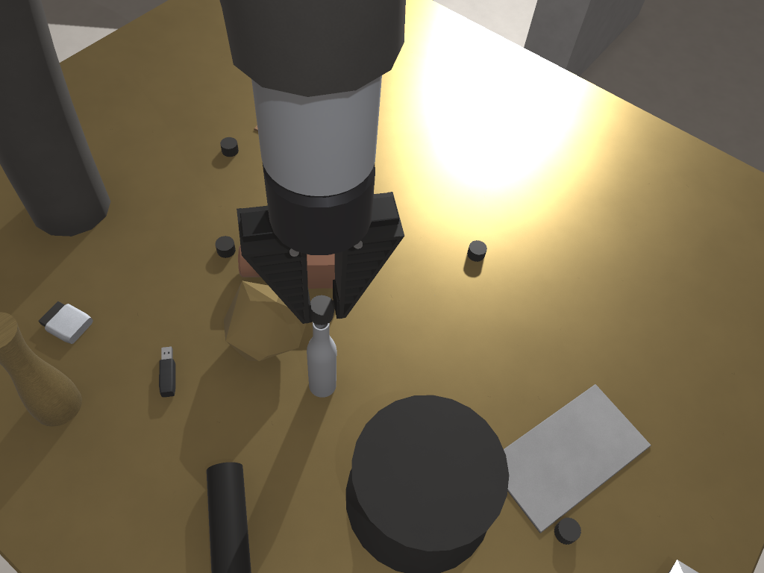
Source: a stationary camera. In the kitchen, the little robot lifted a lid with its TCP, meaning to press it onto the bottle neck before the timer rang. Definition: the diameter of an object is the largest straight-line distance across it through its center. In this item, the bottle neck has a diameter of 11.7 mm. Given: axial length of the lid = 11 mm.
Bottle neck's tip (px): (321, 323)
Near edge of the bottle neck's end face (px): (321, 330)
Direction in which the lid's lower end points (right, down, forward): [-0.19, 0.62, 0.76]
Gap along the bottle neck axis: 11.3 mm
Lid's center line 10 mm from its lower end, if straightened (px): (320, 307)
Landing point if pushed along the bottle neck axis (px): (320, 323)
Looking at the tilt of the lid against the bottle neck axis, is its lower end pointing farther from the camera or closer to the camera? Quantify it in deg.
6° closer
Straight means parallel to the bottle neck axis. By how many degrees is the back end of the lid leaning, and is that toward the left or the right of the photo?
7°, toward the right.
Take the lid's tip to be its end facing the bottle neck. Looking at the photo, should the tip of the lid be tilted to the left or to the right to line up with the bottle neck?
To the right.
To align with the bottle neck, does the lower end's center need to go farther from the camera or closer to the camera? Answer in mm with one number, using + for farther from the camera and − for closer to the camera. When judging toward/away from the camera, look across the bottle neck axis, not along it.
0.2
